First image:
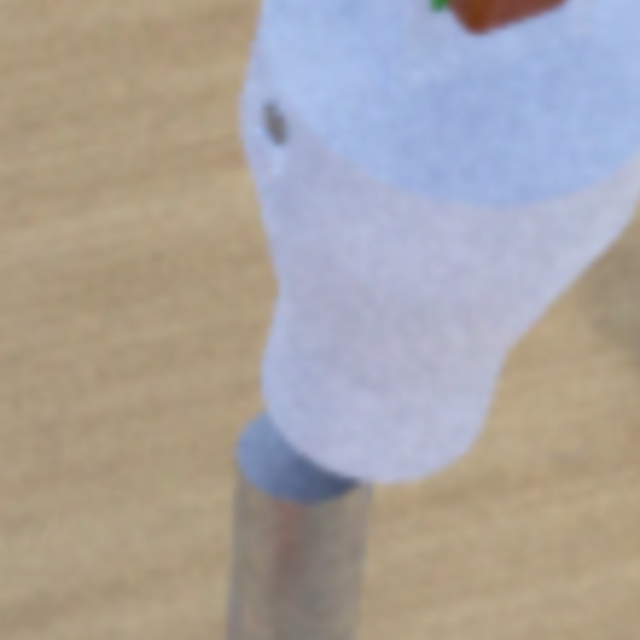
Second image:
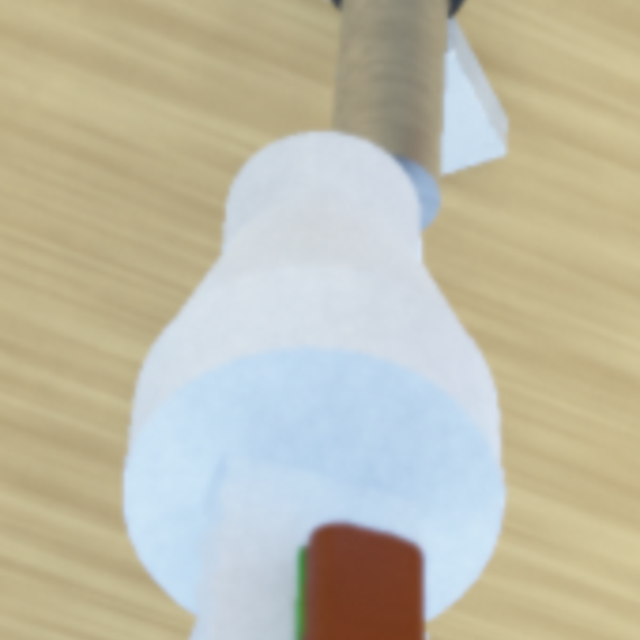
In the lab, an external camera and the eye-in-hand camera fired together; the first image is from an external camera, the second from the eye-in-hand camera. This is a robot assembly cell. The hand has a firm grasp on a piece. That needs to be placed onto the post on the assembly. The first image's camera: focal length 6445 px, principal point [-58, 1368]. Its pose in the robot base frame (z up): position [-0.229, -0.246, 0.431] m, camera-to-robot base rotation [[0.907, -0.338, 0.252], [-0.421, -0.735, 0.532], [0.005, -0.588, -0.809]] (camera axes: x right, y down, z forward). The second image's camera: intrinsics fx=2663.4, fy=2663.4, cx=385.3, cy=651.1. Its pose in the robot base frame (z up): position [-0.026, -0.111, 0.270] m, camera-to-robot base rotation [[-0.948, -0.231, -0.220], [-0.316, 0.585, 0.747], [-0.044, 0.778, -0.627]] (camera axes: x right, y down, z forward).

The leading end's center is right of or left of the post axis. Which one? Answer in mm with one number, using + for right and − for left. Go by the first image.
4.5
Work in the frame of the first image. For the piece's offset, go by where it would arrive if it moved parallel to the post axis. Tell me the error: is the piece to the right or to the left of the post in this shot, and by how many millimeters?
To the right, 4.5 millimeters
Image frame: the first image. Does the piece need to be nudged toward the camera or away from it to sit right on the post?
Toward it
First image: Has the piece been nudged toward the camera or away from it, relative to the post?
Away from it
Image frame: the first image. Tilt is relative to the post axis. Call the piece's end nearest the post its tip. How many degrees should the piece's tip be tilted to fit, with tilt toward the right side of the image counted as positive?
6.3°
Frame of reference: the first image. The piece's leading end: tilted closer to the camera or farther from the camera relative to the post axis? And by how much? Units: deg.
Farther, 8.9°
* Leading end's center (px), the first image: [374, 388]
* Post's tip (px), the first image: [305, 452]
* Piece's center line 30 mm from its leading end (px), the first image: [445, 129]
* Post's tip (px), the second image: [382, 198]
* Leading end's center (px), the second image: [323, 215]
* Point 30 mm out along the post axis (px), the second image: [365, 454]
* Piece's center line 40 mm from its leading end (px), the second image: [313, 505]
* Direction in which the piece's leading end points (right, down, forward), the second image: [0.00, -0.65, 0.76]
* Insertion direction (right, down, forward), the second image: [0.04, -0.78, 0.63]
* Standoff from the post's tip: 4.4 mm
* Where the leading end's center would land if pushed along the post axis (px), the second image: [326, 180]
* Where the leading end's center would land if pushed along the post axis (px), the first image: [370, 432]
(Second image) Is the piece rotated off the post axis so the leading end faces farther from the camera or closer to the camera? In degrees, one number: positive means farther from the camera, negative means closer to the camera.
10.7
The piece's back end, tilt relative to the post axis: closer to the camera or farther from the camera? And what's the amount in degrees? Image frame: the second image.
Closer, 10.7°
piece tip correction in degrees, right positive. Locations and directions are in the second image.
1.7
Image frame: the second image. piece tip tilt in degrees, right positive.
-1.7
